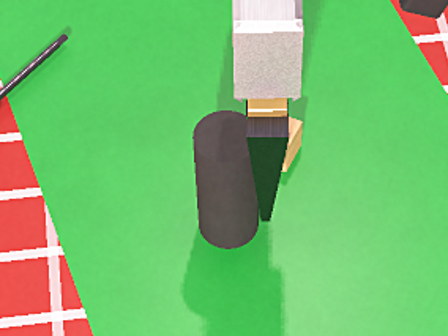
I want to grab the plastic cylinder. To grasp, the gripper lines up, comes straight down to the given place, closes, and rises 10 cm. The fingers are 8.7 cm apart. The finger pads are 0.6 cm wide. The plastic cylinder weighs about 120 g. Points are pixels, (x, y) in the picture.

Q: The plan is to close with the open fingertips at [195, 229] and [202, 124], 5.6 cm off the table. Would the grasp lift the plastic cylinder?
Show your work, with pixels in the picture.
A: Way in: clear.
The fingers overlap it by 4.3 cm from their tips.
They meet a corner or a slope.
That's too steep for friction to hold.
Answer: No.
